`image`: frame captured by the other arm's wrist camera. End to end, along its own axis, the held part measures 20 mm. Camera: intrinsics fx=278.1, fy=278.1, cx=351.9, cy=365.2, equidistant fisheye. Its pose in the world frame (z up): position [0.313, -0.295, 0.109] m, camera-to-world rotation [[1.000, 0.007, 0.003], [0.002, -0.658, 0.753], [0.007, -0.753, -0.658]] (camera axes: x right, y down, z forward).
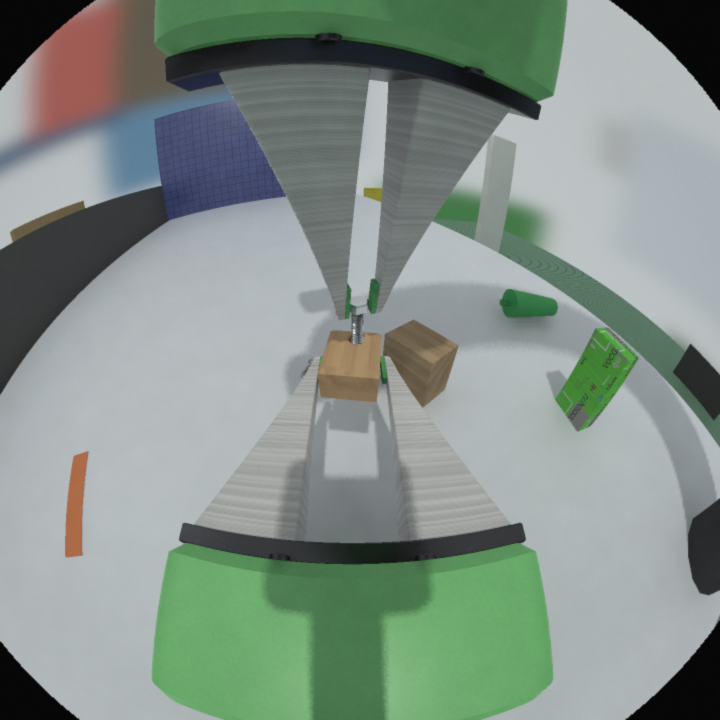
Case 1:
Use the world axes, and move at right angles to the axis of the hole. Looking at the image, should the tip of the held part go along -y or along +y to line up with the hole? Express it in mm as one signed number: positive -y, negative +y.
-1.9
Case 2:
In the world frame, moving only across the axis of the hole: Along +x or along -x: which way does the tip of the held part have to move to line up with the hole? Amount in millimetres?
0.7 mm -x
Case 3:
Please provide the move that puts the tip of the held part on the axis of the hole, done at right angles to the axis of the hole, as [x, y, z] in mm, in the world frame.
[-0.7, 1.9, 0.1]
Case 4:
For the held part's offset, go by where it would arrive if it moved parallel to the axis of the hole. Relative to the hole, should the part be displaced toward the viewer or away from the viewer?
Away from the viewer
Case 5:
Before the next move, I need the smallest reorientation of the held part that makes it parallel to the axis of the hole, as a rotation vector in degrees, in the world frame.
[-2, 0, 0]
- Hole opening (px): (355,338)
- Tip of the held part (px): (357,341)
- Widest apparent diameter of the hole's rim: 13 px
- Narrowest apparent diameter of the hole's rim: 8 px
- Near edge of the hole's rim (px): (355,342)
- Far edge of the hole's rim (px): (355,335)
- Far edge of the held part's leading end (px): (357,337)
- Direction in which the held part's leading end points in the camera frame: [0.00, 0.70, 0.71]
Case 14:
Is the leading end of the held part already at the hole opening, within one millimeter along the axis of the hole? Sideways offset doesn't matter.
Yes
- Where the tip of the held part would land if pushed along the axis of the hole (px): (357,341)
